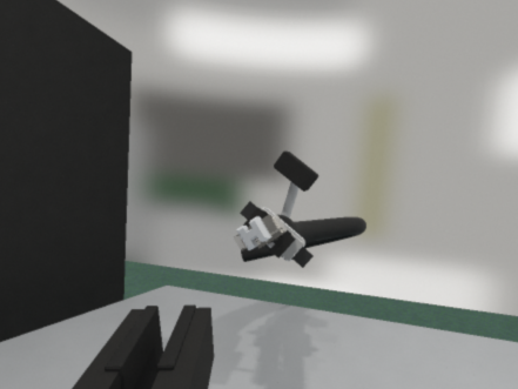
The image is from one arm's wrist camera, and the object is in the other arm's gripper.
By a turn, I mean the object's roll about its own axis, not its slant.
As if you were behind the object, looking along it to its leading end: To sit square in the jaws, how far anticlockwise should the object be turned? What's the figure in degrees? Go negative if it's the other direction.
-18
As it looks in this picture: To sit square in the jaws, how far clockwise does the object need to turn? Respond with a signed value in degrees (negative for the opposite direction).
-18
